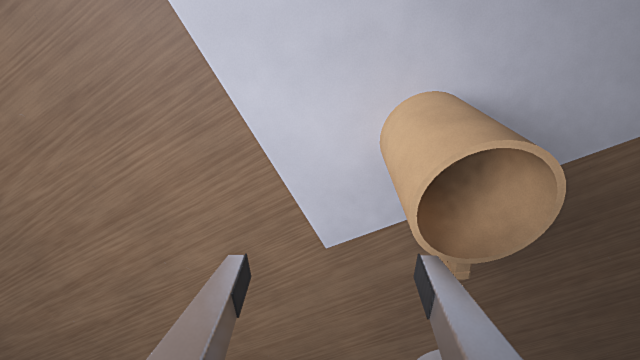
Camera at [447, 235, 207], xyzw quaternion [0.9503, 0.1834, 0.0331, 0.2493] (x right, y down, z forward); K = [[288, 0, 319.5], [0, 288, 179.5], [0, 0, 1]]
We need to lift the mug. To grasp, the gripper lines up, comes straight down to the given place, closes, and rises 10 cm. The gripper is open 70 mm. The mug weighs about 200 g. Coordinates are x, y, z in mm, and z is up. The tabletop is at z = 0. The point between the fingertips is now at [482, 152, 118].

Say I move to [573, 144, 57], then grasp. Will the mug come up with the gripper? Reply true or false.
true

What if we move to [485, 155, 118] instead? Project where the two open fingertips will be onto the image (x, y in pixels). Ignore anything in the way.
[257, 262] and [424, 263]

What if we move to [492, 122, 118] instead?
[252, 312] and [399, 314]
